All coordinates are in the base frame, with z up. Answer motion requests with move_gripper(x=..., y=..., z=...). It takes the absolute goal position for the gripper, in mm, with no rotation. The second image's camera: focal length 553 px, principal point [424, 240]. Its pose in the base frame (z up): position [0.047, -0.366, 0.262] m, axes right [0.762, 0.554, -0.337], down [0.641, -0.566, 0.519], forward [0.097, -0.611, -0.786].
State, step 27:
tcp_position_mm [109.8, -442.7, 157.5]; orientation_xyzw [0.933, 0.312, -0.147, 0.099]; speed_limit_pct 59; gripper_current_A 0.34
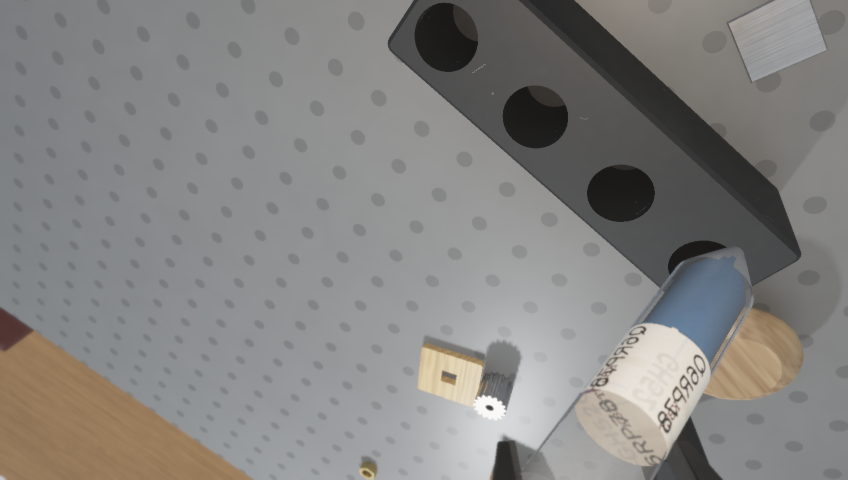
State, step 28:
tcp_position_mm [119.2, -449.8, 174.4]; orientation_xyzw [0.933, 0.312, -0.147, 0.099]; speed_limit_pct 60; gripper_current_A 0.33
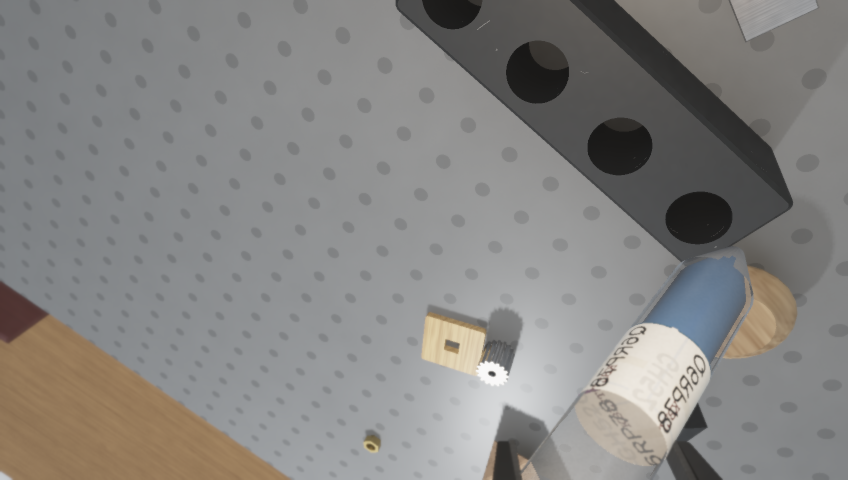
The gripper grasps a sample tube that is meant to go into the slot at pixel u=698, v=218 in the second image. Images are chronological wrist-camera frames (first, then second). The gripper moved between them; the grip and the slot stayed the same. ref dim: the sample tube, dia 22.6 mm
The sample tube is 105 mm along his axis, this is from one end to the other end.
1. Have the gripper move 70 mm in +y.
move_gripper(x=119.2, y=-379.8, z=174.4)
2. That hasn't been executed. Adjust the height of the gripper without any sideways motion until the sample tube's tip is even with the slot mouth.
move_gripper(x=119.2, y=-449.8, z=129.8)
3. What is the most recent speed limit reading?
60%
